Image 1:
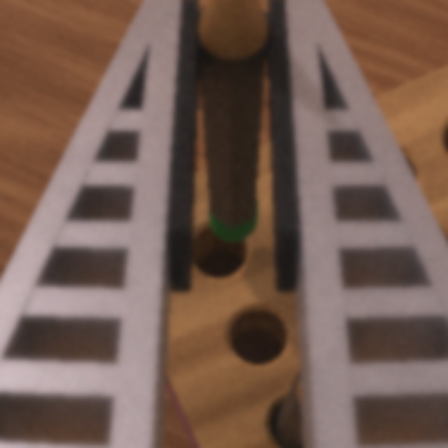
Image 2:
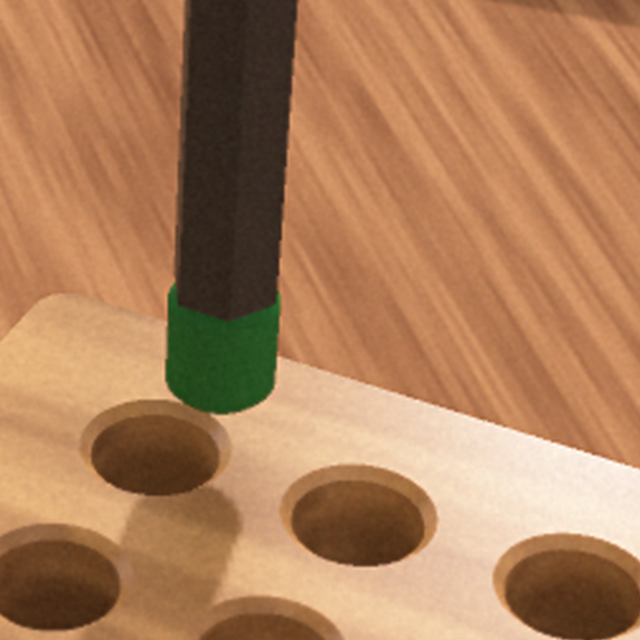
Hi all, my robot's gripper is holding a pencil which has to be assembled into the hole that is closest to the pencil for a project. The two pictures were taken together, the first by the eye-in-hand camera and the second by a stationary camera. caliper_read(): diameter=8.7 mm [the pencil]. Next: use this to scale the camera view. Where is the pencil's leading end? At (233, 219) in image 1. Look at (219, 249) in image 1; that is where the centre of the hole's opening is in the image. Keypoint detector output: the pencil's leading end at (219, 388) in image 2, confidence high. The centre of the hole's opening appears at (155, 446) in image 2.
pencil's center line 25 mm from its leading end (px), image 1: (233, 178)
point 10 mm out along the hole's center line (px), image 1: (218, 236)
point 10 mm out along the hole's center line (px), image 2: (159, 348)
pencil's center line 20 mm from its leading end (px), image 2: (230, 178)
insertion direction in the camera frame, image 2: [0.01, 0.77, 0.64]
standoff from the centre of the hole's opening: 5.6 mm
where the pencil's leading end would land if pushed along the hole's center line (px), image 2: (216, 442)
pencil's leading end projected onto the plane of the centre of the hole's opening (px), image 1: (233, 227)
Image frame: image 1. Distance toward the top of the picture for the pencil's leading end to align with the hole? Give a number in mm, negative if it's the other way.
-4.2
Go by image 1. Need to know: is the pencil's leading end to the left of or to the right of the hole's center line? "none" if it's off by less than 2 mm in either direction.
right
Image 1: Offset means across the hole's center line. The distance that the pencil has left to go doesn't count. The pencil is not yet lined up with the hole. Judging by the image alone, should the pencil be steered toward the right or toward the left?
Toward the left
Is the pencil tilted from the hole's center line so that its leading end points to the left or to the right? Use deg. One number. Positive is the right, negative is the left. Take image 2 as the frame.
0
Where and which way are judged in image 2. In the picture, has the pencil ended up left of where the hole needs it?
No
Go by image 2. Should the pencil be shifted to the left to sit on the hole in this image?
Yes
